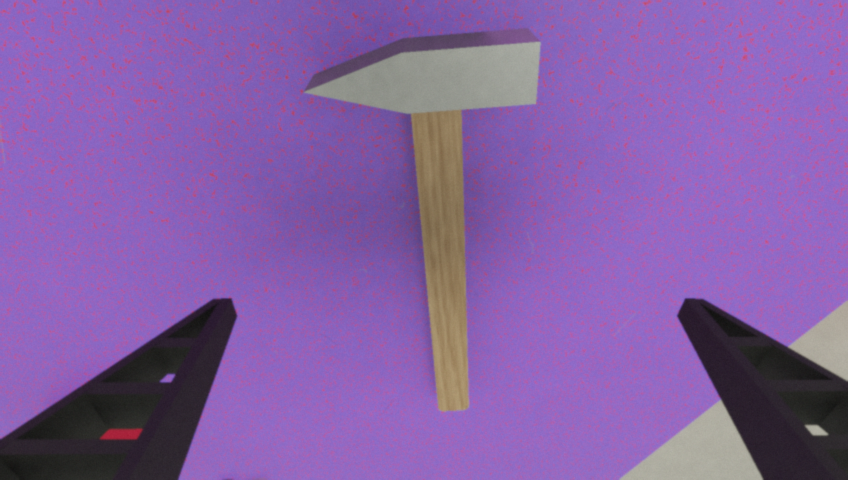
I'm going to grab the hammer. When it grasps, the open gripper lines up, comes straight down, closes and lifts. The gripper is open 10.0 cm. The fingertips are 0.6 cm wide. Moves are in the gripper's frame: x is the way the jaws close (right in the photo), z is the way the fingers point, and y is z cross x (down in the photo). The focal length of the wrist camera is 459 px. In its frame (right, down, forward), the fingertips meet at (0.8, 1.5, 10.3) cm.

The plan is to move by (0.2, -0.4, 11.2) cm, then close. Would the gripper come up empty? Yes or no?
No

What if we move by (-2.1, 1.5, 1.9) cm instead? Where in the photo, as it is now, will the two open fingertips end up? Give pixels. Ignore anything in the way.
(192, 296) and (555, 296)
